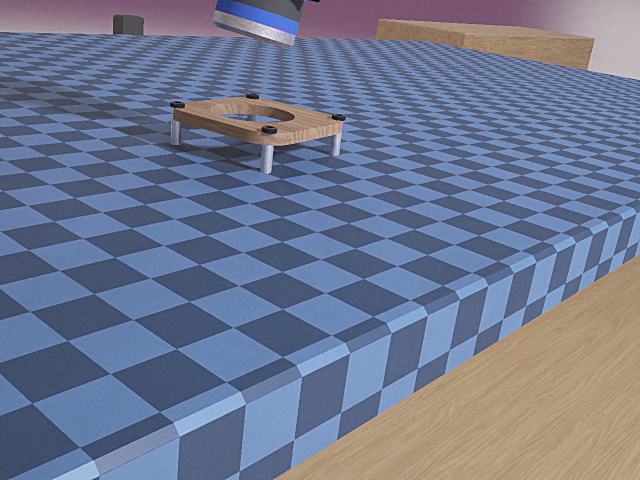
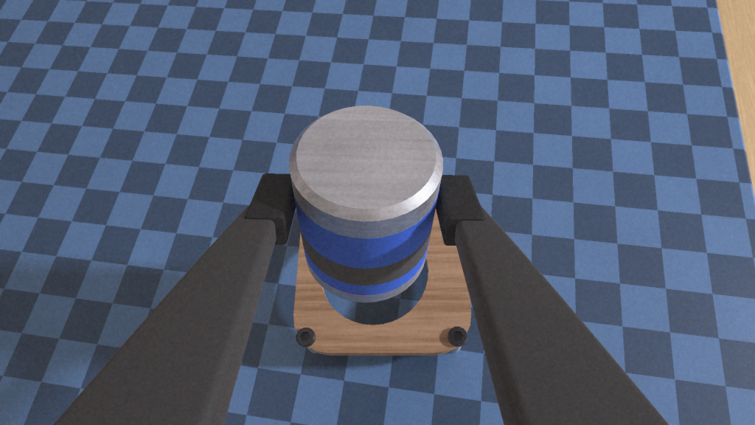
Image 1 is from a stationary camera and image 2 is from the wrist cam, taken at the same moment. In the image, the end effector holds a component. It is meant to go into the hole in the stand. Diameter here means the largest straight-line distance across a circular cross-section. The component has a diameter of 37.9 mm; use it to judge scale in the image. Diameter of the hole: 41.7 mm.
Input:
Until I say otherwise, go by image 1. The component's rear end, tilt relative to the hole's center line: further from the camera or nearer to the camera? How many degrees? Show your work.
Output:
If it were straight, the component would be seen about 85° from end-on
It's seen about 90° from end-on
Its rear end leans 90 - 85 = 5° further from the camera, so its lower end points nearer to the camera
Answer: Further, 5 deg
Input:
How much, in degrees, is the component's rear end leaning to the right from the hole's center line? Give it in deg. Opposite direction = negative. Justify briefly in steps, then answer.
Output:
Lower end at (251, 37)
10 mm back along its center line: (257, 15)
If it were straight, that would be at (253, 14)
The difference has a component of 4.2 px to the right
At about 2.22 px/mm, that's 4.2 / 2.22 = 1.9 mm
Its rear end leans asin(1.9 / 10) = 11° that way, so its lower end points to the left
Answer: +11
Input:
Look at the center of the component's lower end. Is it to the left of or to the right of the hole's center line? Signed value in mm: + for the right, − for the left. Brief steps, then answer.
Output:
Lower end at (251, 37), hole at (251, 112)
Gap along the axis ≈ 35.1 mm
Pushed straight in, it lands at (245, 113)
Its miss has a component of 6.3 px to the left
Scale that way ≈ 2.1 px/mm
Offset = 6.3 / 2.1 = 3.0 mm
Answer: -3.0
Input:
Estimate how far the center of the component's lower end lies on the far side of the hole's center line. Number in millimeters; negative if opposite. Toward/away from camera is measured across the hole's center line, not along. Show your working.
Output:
Image 1: lower end at (251, 37), hole at (251, 112)
Image 2: lower end at (365, 250), hole at (373, 270)
Let g be the gap along the axis, d the offset away from image 1's camera, and s the offset to the right in image 1
s ≈ -3.0 mm
In image 1 it looks 33.6 mm out along the axis: 0.98 g + 0.19 d = 33.6
In image 2 it looks 6.8 mm out along the axis: 0.33 g + 0.86 d + 0.39 s = 6.8
Solving: g = 35.1 mm, d = -4.2 mm
Answer: -4.2
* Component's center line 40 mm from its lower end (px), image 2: (366, 166)
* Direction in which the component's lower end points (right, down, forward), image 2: [-0.02, 0.59, 0.81]
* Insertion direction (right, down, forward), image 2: [0.07, 0.43, 0.90]
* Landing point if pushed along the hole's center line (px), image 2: (374, 283)
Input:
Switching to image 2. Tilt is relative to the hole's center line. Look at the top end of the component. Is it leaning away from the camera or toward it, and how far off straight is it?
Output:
Away from the camera, 9 degrees
